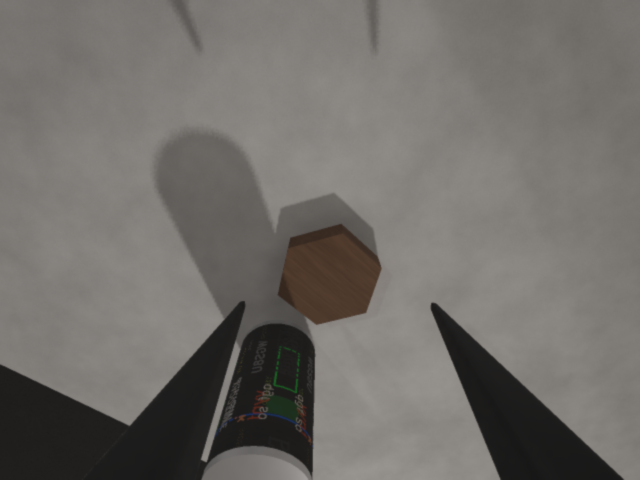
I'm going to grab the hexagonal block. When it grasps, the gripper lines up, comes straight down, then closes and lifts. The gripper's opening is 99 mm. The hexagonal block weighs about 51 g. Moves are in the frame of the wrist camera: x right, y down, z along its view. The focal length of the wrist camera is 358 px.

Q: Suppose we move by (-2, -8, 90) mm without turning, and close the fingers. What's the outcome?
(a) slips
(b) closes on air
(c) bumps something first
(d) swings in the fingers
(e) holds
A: e

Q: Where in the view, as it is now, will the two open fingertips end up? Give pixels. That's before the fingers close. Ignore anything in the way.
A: (266, 273) and (392, 274)

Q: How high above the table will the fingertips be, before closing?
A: 9 mm

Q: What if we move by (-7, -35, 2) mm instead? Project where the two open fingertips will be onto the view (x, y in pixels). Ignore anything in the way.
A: (232, 238) and (416, 240)

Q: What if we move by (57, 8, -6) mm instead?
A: (352, 320) and (543, 322)
